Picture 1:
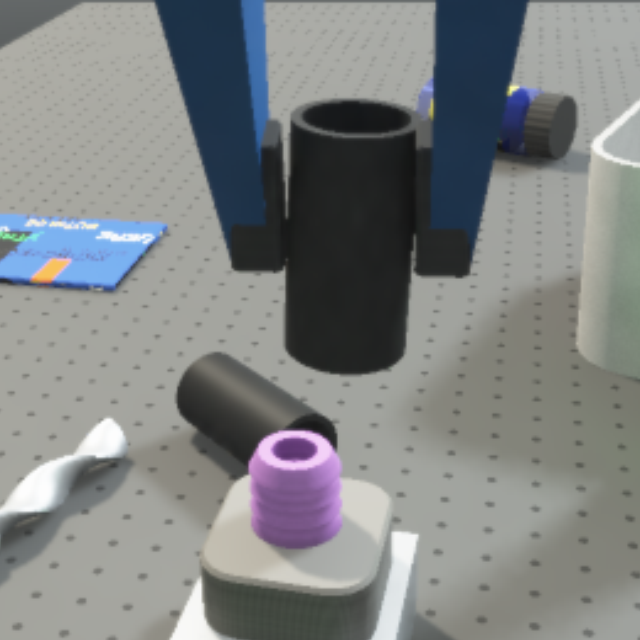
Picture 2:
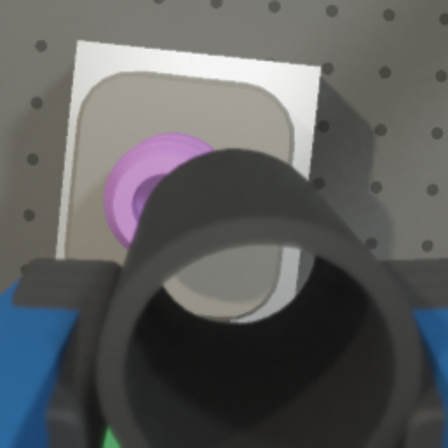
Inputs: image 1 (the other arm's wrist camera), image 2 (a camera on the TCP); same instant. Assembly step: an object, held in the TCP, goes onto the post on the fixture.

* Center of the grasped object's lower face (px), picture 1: (344, 345)
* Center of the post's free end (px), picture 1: (294, 449)
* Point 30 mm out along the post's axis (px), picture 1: (290, 305)
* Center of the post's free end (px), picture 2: (164, 206)
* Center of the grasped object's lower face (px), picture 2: (234, 245)
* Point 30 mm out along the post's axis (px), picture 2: (140, 247)
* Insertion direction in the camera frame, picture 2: [0.00, 0.09, 1.00]
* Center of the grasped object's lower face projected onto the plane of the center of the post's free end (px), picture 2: (236, 213)
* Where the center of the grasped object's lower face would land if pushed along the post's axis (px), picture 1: (344, 454)
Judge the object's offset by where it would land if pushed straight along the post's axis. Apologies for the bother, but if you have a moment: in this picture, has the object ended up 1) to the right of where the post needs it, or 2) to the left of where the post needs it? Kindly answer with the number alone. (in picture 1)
1
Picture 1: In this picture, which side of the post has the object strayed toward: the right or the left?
It has strayed toward the right.
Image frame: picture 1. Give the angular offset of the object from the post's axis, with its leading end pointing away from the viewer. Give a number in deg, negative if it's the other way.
+1
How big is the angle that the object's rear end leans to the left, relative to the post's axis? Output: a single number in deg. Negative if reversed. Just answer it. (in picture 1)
-3
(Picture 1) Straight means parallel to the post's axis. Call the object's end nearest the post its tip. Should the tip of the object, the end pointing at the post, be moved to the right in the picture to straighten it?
Yes
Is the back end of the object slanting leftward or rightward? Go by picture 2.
It slants rightward.
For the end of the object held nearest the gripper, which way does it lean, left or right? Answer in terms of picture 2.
right
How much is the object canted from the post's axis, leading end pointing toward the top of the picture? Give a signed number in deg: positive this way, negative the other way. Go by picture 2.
+1
